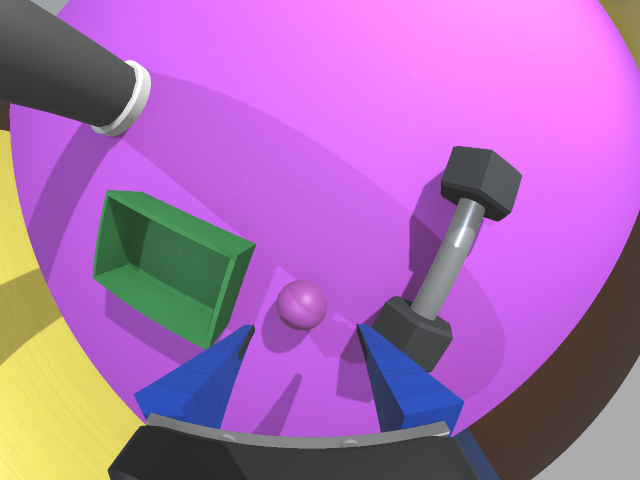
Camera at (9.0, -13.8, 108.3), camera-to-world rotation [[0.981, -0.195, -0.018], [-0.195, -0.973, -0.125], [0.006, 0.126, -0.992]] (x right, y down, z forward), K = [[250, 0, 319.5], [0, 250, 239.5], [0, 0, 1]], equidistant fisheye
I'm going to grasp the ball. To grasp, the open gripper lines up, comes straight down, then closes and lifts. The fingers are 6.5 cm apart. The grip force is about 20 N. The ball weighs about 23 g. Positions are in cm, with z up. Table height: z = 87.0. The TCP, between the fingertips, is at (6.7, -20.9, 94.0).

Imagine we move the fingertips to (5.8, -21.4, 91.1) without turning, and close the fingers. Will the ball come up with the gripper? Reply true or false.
false

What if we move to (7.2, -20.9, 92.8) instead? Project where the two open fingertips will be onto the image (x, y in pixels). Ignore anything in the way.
(265, 318) and (361, 317)

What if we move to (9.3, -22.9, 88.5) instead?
(304, 314) and (379, 311)

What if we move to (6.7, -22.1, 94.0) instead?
(259, 343) and (359, 342)
